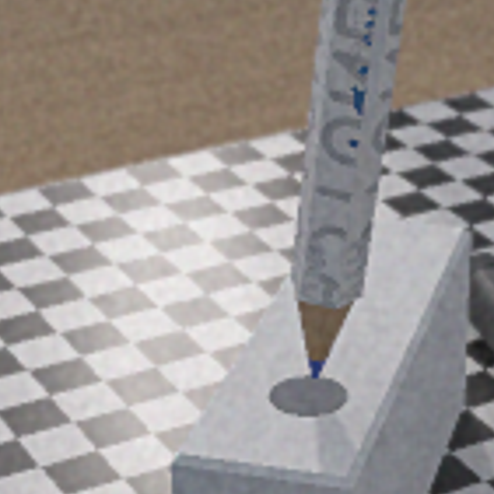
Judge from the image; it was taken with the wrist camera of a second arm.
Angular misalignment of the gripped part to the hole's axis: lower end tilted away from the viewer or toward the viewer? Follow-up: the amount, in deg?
Away, 7 degrees
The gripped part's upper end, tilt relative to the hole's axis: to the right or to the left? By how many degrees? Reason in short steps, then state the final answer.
Lower end at [314, 376]
50 mm back along its center line: [357, 48]
If it were straight, that would be at [307, 26]
The difference has a component of 48.5 px to the right
At about 8.14 px/mm, that's 48.5 / 8.14 = 6.0 mm
Its upper end leans asin(6.0 / 50) = 7° that way, so its lower end points to the left
So: Right, 7 degrees
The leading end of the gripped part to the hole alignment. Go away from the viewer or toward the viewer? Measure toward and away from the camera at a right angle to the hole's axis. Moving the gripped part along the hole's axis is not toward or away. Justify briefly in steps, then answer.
Lower end at [314, 376], hole at [308, 395]
Gap along the axis ≈ 0.7 mm
Pushed straight in, it lands at [314, 381]
Its miss has a component of 14.4 px away from the viewer
Scale that way ≈ 3.65 px/mm
Offset = 14.4 / 3.65 = 3.9 mm
So: Toward
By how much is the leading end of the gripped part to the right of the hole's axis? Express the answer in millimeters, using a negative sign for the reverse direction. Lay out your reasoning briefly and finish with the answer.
Lower end at [314, 376], hole at [308, 395]
Gap along the axis ≈ 0.7 mm
Pushed straight in, it lands at [314, 381]
Its miss has a component of 6.3 px to the right
Scale that way ≈ 7.15 px/mm
Offset = 6.3 / 7.15 = 0.9 mm
So: +0.9
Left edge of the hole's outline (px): [268, 396]
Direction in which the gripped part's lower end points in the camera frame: [-0.15, 0.72, 0.67]
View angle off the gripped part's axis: 53 degrees
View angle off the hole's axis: 59 degrees
